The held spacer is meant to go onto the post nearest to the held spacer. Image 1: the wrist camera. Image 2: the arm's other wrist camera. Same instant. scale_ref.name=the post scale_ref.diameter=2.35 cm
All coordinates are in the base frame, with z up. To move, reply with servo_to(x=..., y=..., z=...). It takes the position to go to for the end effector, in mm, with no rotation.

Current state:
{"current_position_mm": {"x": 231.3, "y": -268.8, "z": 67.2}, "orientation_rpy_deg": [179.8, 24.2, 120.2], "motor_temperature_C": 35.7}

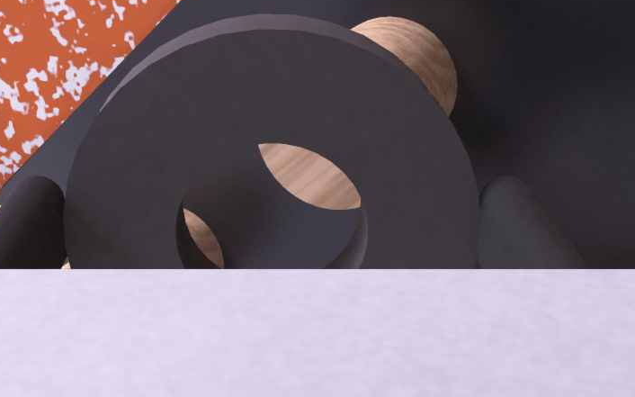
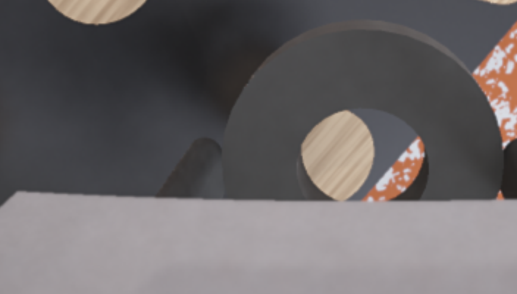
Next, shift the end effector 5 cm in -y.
servo_to(x=231.3, y=-318.8, z=67.2)
